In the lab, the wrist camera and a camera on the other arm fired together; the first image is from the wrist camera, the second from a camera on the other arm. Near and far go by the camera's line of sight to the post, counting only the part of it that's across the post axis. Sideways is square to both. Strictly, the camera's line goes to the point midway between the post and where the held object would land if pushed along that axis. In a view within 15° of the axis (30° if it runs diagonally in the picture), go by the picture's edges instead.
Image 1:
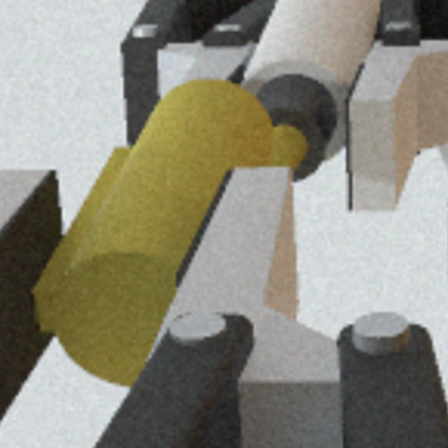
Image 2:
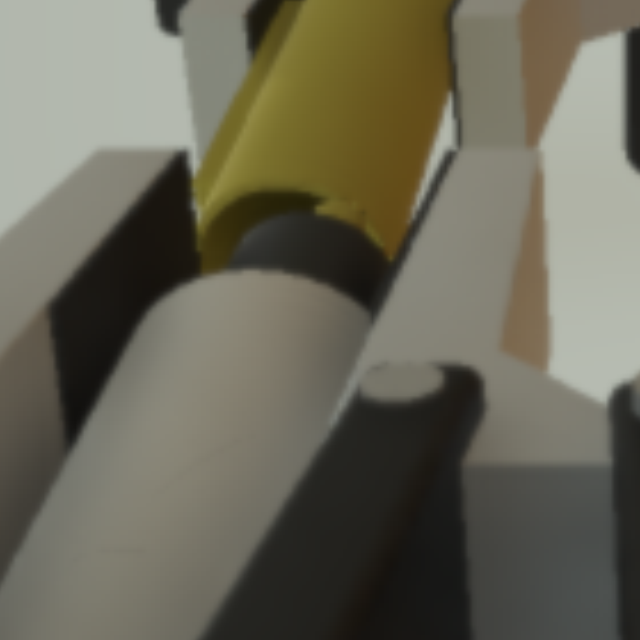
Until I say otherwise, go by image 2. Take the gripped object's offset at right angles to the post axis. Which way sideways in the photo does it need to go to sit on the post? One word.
right
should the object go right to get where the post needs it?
yes
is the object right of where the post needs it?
no
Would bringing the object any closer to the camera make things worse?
No
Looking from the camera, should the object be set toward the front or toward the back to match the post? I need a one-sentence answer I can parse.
It should be set toward the front.
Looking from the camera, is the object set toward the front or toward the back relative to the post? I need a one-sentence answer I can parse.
It is set toward the back.
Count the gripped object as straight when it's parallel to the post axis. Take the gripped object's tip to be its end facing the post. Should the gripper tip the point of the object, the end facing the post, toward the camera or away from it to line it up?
Toward the camera
